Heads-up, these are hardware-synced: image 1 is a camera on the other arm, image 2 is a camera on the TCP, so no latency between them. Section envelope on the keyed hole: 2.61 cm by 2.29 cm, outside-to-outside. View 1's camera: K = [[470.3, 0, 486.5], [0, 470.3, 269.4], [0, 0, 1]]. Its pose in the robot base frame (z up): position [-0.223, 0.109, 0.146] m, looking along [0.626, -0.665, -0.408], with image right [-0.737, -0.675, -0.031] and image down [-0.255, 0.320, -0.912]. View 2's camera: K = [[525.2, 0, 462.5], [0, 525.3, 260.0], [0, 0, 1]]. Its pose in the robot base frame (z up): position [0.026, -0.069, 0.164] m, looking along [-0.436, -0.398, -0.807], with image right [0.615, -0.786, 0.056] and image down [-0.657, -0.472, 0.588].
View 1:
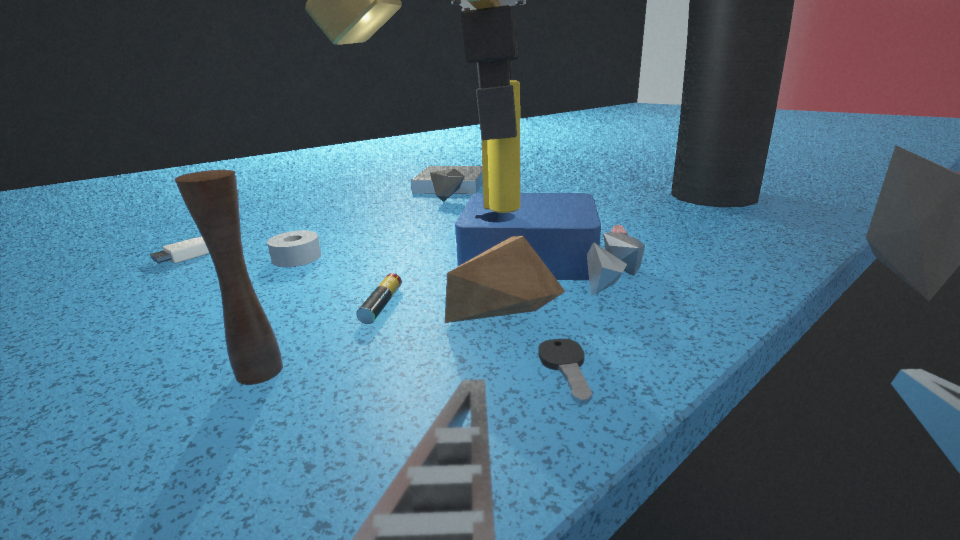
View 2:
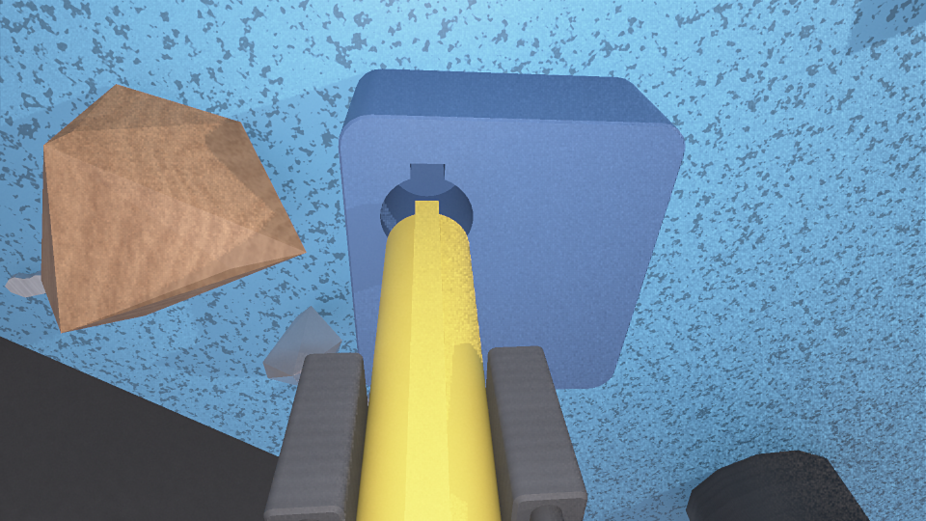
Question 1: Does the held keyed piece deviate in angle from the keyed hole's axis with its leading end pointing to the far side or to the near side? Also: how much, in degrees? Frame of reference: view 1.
0°

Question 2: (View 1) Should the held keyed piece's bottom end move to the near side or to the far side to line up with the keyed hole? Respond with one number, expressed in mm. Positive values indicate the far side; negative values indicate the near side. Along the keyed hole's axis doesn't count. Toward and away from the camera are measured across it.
0.2
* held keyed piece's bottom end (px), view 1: [504, 208]
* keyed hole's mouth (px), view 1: [497, 216]
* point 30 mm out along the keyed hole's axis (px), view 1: [496, 170]
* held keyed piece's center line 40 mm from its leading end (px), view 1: [503, 145]
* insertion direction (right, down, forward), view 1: [0.03, 0.91, 0.41]
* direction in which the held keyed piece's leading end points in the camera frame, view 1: [0.03, 0.91, 0.41]
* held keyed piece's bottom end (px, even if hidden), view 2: [427, 245]
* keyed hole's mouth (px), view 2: [426, 218]
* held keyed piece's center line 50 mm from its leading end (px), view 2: [428, 416]
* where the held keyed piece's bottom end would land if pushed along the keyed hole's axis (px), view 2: [427, 233]
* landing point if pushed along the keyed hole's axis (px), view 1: [504, 216]
